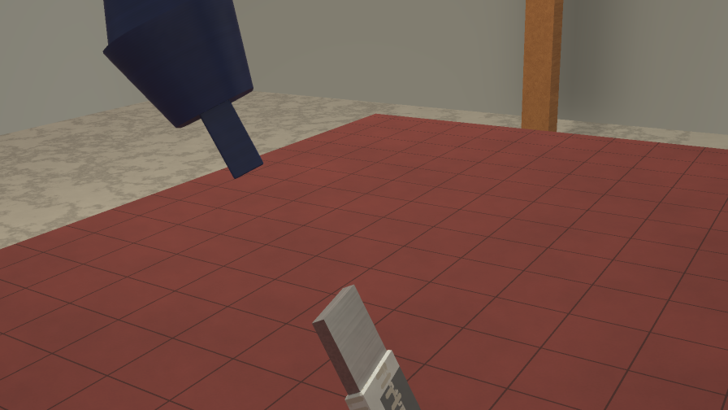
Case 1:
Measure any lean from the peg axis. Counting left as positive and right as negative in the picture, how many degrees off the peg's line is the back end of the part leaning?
2°
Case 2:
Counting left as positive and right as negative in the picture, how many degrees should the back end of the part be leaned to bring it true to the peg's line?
-2°
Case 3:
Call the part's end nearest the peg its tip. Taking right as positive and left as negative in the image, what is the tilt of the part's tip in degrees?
2°
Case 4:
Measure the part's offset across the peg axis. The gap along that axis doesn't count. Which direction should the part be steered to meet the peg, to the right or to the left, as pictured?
It should be steered to the right.
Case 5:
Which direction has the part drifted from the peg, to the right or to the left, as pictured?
It has drifted to the left.
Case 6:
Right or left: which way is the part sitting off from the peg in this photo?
left
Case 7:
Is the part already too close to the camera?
No
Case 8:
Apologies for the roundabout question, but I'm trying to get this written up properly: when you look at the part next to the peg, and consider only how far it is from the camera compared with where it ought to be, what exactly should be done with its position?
Move it closer to the camera
